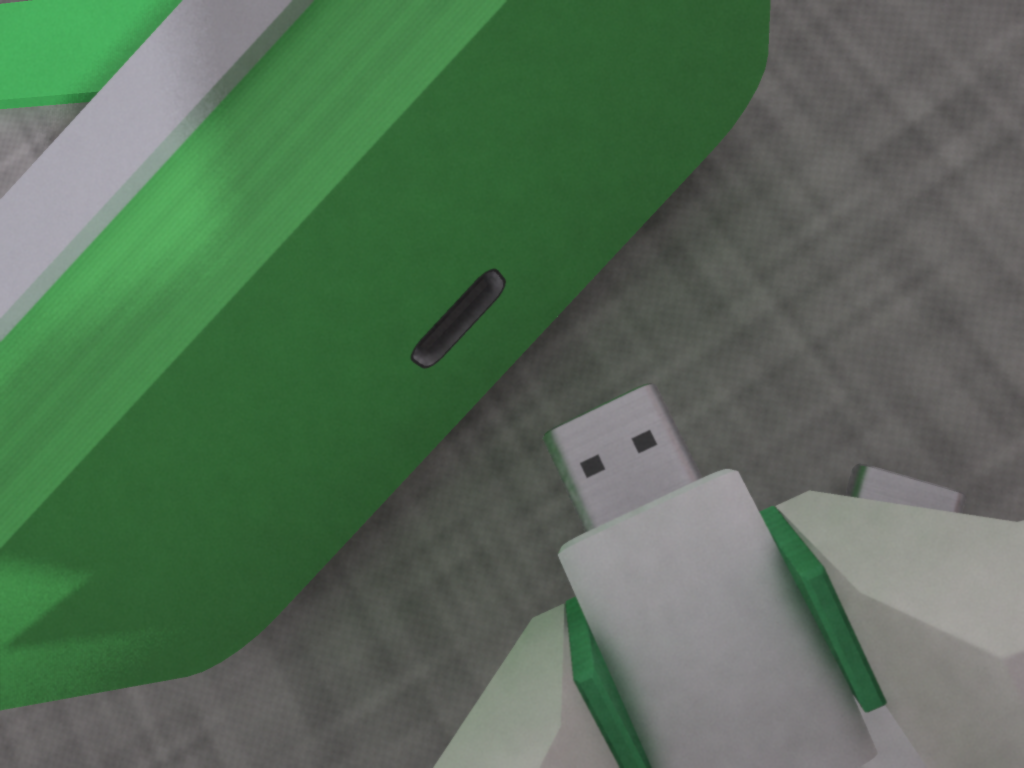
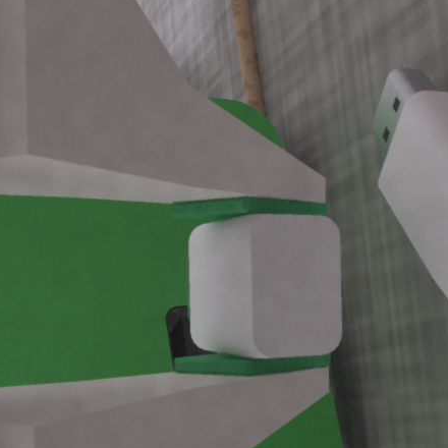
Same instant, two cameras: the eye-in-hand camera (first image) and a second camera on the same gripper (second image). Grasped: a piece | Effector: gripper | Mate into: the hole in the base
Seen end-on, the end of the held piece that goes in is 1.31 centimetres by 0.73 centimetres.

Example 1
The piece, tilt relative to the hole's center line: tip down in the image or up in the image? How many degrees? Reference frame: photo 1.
21 degrees up
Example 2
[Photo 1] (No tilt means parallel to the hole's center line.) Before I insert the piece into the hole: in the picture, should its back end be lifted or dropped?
Lifted
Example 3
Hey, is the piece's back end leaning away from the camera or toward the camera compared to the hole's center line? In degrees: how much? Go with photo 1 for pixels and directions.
1 degree toward
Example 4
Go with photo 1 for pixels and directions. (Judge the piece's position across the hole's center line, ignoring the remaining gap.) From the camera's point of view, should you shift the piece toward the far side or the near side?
The far side
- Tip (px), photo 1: (600, 413)
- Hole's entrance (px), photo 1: (459, 319)
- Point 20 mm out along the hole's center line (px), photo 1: (583, 436)
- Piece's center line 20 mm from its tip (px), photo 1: (684, 589)
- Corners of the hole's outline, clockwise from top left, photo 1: (490, 266), (507, 286), (429, 369), (408, 354)
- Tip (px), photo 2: (209, 287)
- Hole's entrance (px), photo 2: (192, 341)
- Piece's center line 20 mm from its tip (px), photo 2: (248, 286)
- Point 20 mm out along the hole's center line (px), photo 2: (222, 303)
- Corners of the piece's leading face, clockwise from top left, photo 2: (186, 247), (229, 248), (231, 325), (187, 327)
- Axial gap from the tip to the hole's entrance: 20.0 mm
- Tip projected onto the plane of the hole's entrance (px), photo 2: (179, 326)
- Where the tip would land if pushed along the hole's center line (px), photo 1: (472, 295)
